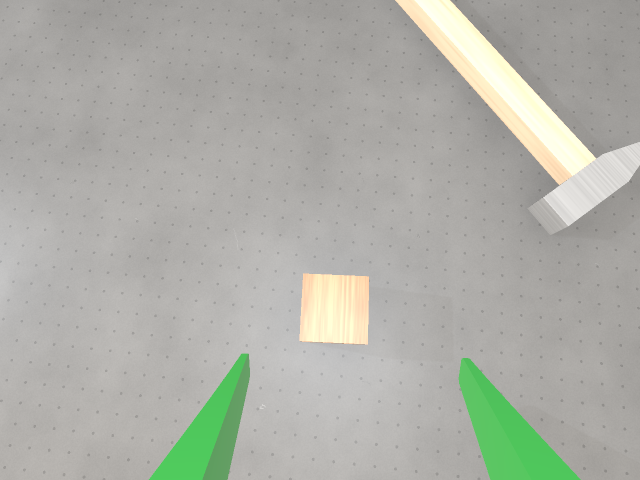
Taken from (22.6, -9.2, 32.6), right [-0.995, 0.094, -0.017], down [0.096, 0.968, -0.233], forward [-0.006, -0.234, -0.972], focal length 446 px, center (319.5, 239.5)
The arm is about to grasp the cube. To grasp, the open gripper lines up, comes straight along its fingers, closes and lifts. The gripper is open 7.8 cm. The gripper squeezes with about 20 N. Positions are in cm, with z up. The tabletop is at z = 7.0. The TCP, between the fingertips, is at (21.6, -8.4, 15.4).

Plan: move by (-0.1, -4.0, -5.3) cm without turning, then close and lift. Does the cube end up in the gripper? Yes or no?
Yes

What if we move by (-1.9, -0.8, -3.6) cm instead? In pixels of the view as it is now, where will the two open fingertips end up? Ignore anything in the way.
(304, 339) and (476, 343)

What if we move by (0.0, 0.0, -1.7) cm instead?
(256, 362) and (447, 366)
